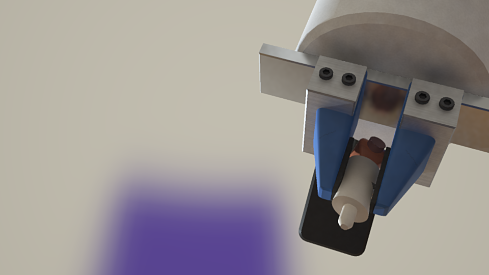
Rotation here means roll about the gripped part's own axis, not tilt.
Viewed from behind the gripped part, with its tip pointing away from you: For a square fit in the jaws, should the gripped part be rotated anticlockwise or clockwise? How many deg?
17° clockwise
